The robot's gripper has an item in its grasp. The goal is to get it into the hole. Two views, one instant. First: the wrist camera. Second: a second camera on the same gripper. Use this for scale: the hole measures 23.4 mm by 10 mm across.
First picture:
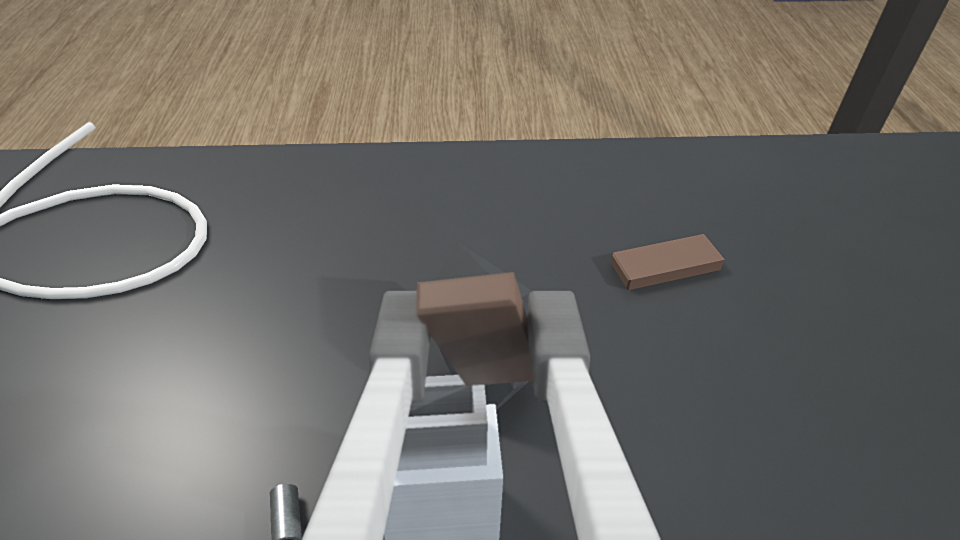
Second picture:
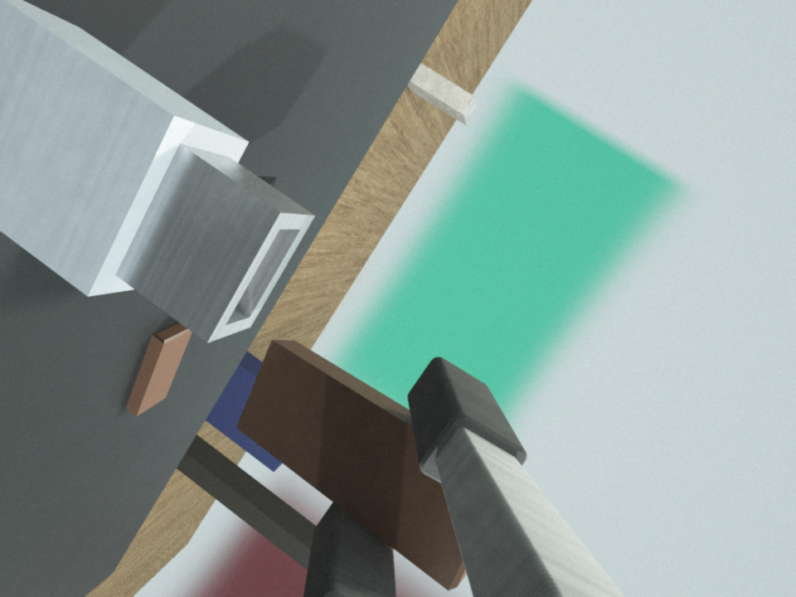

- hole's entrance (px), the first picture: (433, 400)
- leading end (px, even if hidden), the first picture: (502, 371)
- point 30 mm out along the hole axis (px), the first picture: (428, 335)
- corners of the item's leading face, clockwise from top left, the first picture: (469, 364), (535, 358), (536, 378), (469, 383)
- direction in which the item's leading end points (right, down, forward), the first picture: [0.18, 0.44, 0.88]
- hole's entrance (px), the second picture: (263, 276)
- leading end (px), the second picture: (263, 381)
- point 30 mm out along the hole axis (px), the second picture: (379, 358)
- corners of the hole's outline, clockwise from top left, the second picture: (279, 229), (300, 229), (249, 317), (225, 325)
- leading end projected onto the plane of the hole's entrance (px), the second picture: (222, 351)
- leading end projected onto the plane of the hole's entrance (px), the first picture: (501, 394)
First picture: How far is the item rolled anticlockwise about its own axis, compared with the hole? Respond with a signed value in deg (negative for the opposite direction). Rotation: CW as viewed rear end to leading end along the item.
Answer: -4
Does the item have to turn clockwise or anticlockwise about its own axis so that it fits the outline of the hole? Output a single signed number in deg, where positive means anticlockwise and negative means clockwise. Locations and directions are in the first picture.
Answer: 4
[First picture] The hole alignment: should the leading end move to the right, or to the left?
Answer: left
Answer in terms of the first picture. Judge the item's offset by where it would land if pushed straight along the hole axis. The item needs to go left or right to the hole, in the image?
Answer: Left
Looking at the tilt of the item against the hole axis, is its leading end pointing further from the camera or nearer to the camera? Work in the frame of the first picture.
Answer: further
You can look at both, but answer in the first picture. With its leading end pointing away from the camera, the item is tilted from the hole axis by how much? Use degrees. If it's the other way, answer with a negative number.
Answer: 18
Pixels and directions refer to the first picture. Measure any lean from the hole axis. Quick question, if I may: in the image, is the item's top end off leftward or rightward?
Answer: It is off 11° leftward.
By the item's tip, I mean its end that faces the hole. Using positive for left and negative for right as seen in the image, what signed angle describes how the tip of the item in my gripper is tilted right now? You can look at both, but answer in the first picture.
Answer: -11°
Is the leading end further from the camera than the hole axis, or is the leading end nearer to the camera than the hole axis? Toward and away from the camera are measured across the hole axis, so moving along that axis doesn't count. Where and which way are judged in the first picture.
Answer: further
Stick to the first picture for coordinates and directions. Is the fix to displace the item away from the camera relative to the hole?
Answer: No
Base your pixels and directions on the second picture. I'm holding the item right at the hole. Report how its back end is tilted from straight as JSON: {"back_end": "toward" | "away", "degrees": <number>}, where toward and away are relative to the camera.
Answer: {"back_end": "toward", "degrees": 21}
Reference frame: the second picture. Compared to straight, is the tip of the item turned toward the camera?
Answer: No
